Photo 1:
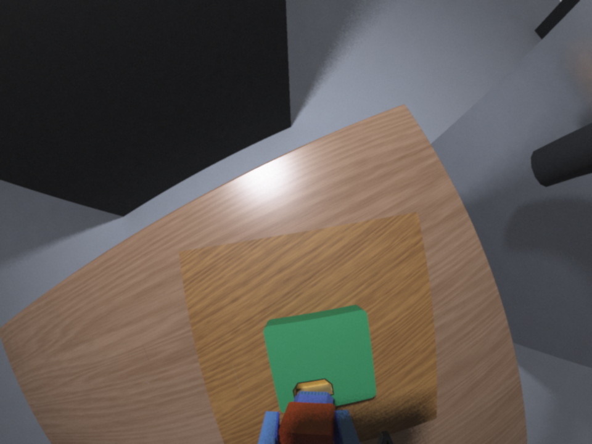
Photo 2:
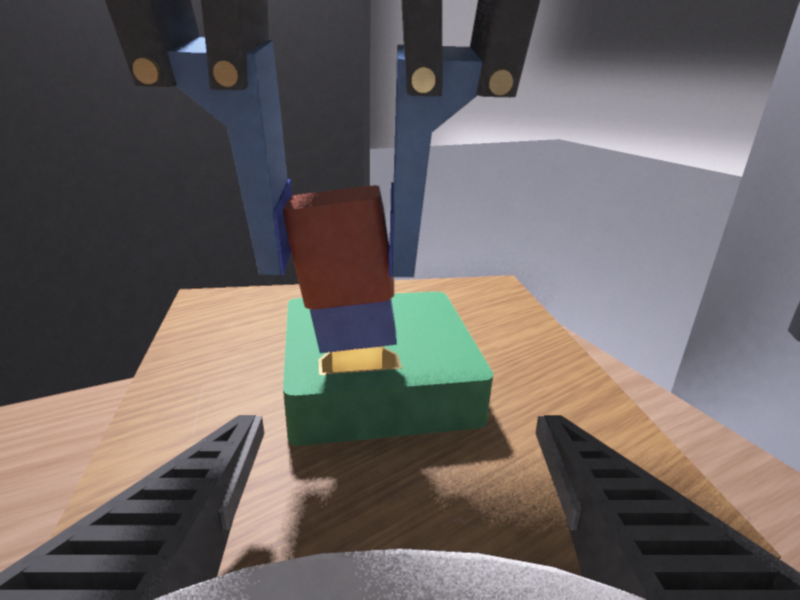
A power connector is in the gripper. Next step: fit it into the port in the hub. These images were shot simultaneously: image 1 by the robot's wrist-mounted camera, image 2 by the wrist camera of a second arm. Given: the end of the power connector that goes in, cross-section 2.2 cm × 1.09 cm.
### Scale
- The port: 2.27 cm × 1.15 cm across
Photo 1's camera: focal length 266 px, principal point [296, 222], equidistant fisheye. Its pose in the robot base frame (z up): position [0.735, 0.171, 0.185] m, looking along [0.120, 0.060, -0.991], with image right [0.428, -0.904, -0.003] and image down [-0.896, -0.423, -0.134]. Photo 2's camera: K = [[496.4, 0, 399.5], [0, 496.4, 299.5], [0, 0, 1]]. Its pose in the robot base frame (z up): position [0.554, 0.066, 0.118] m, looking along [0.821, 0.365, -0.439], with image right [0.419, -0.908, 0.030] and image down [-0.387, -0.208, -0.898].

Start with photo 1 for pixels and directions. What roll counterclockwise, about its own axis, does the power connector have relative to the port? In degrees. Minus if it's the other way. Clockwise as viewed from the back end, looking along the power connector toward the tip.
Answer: -9
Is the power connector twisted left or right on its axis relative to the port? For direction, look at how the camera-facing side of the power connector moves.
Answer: Right
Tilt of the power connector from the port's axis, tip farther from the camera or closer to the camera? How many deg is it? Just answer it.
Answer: 0 degrees
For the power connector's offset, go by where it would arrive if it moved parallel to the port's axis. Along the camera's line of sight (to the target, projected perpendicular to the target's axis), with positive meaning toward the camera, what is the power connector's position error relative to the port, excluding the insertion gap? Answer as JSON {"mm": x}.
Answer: {"mm": -2}
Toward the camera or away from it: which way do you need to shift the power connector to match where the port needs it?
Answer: Toward
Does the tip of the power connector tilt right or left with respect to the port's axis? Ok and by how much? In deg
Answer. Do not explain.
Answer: 9 degrees right
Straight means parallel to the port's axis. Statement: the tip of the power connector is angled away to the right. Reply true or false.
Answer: true
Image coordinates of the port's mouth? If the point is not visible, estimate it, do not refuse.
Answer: [312, 389]
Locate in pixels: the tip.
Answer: [313, 399]
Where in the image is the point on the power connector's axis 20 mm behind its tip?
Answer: [310, 417]
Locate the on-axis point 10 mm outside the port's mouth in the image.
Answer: [313, 397]
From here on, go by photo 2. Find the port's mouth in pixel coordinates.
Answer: [359, 359]
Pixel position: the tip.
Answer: [359, 339]
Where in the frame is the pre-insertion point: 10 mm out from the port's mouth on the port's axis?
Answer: [359, 330]
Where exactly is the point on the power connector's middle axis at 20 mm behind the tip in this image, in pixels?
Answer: [347, 277]
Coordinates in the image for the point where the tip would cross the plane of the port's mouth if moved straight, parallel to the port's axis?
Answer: [359, 363]
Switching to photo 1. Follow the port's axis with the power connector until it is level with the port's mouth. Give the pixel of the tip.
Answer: [313, 392]
